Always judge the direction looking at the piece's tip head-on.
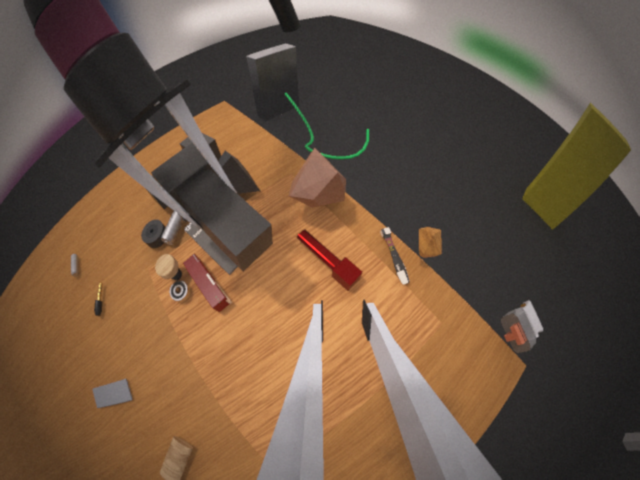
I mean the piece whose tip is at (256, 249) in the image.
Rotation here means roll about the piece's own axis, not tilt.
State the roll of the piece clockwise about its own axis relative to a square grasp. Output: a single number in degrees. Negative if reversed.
13
